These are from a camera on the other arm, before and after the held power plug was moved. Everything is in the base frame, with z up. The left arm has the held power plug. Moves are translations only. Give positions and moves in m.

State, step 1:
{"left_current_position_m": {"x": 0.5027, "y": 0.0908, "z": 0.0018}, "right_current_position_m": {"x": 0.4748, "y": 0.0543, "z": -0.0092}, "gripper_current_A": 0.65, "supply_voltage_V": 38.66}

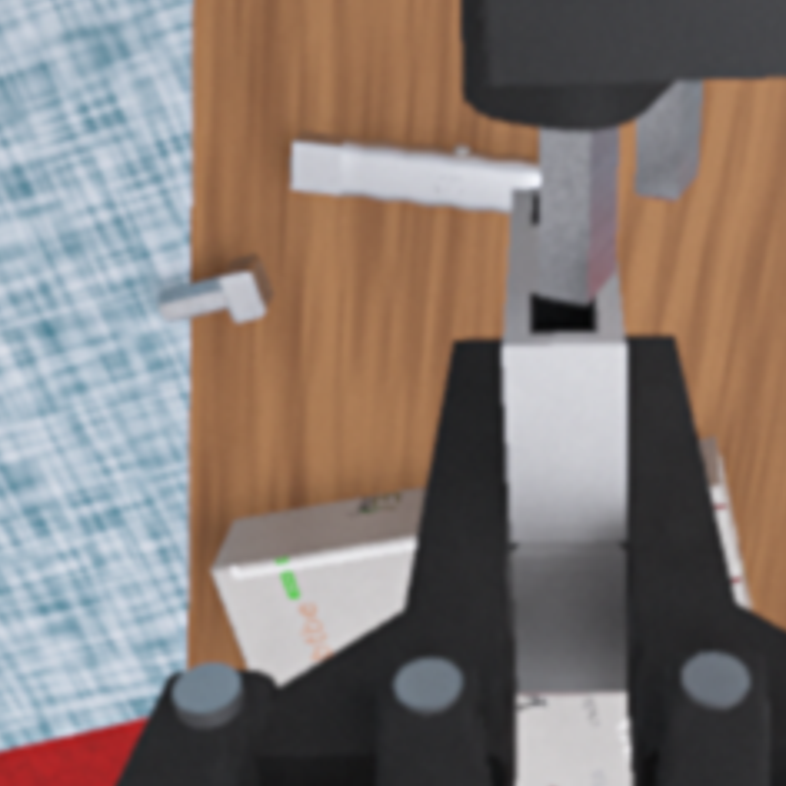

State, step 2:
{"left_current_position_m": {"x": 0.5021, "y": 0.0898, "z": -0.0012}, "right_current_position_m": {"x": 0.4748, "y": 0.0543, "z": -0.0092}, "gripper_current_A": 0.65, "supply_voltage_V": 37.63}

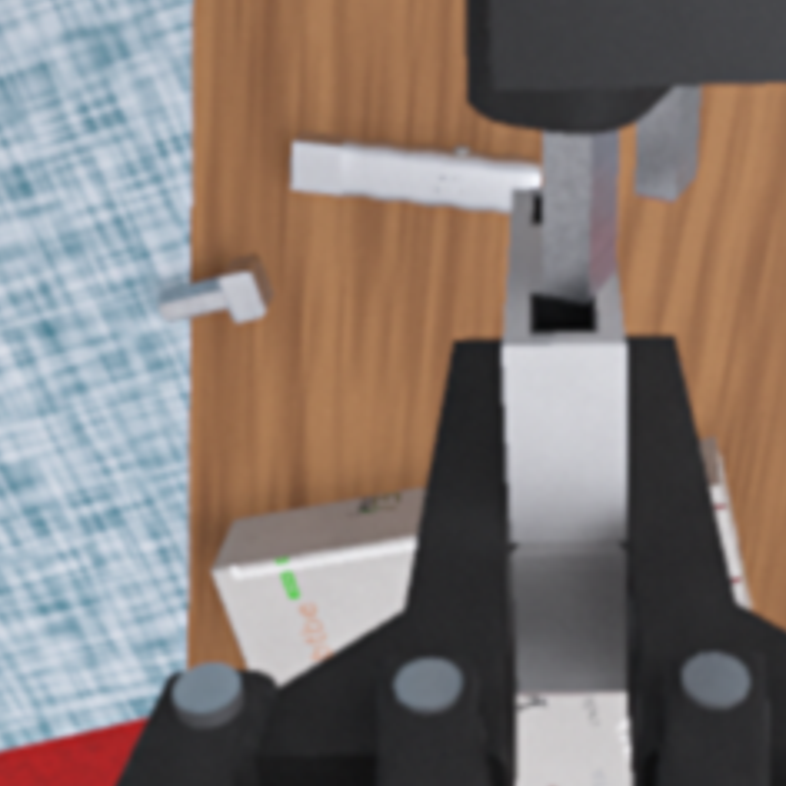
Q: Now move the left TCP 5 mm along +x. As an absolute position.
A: {"x": 0.5071, "y": 0.0898, "z": -0.0012}
